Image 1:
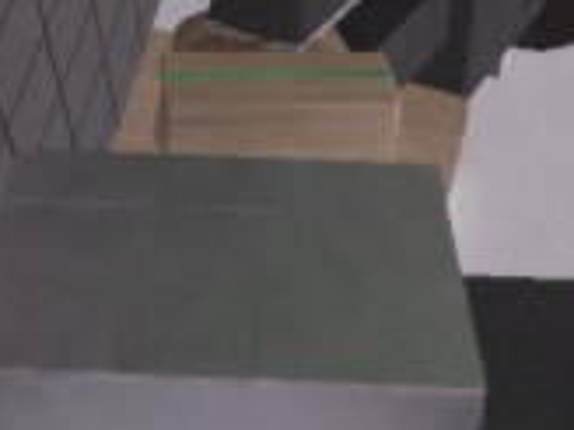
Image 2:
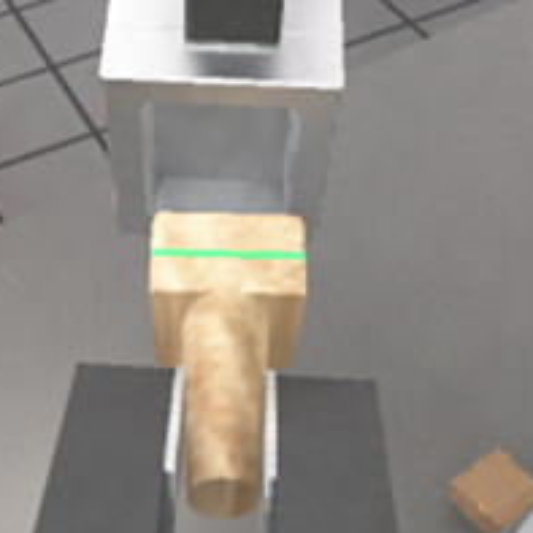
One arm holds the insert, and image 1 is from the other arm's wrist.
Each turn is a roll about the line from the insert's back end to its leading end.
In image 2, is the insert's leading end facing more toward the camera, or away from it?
away
